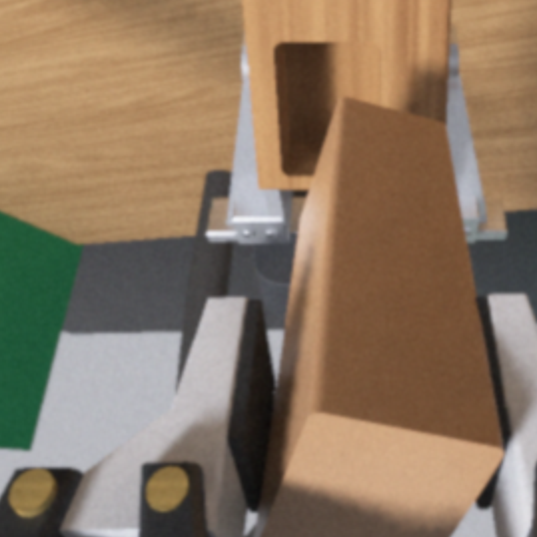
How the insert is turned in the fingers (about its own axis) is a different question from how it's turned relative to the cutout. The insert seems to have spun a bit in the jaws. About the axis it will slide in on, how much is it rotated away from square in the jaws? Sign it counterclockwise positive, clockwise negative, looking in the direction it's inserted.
-17°
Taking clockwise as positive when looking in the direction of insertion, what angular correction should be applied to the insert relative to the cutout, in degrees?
-17°
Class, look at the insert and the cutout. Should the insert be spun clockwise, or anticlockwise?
anticlockwise
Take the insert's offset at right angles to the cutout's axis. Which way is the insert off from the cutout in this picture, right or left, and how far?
Right, 10.5 mm
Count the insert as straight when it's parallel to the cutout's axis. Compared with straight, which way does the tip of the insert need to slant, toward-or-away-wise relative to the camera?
Away from the camera
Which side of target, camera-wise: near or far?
Far.
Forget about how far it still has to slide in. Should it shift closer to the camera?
Yes
